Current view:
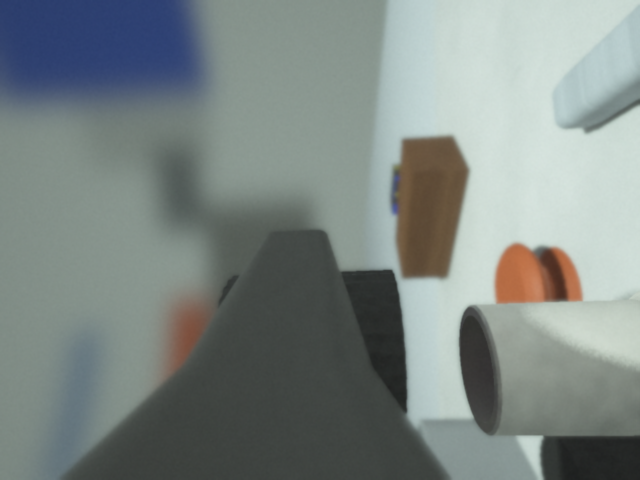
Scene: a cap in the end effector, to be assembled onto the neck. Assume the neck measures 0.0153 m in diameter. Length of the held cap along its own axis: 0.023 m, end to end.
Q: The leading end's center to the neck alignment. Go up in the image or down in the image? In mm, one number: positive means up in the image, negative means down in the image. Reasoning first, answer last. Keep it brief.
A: Leading end at (395, 345), neck at (475, 366)
Gap along the axis ≈ 8.8 mm
Pushed straight on, it lands at (458, 344)
Its miss has a component of 22.8 px up in the image
Scale that way ≈ 7.9 px/mm
Offset = 22.8 / 7.9 = 2.9 mm
Final answer: -2.9
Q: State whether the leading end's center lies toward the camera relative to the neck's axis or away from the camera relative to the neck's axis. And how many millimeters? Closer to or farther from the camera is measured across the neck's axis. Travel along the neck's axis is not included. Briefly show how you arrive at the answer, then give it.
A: Leading end at (395, 345), neck at (475, 366)
Gap along the axis ≈ 8.8 mm
Pushed straight on, it lands at (458, 344)
Its miss has a component of 14.1 px away from the camera
Scale that way ≈ 2.06 px/mm
Offset = 14.1 / 2.06 = 6.8 mm
Final answer: Away, 6.8 mm
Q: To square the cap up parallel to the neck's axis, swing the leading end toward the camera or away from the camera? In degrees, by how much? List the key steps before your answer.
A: If it were straight, the cap would be seen about 84° from end-on
It's seen about 84° from end-on
Its tail end leans 84 - 84 = 0°
Final answer: 0°
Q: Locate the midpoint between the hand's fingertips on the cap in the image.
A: (308, 295)
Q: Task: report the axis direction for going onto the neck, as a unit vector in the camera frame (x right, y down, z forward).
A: [1.00, -0.04, -0.08]
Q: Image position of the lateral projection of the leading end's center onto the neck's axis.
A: (403, 368)
